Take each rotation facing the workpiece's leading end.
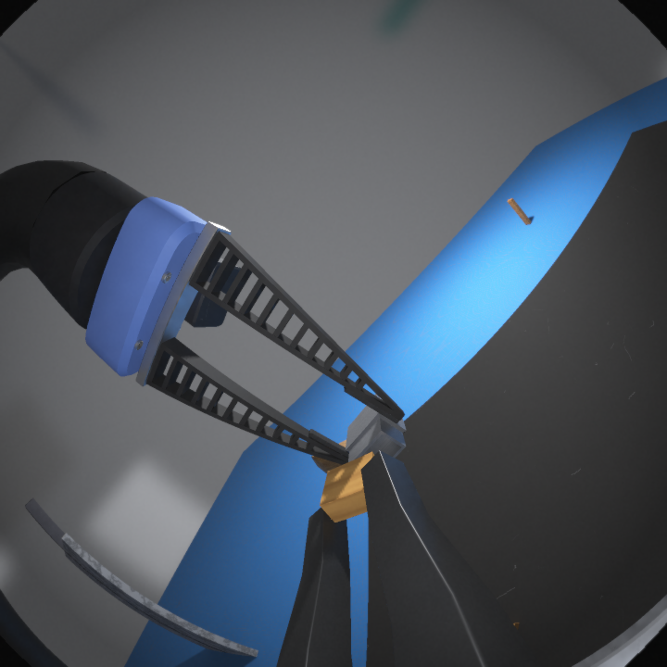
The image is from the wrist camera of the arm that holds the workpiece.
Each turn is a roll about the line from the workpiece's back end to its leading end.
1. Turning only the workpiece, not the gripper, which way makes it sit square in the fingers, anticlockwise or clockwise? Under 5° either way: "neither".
Clockwise

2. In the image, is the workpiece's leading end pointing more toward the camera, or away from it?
Away
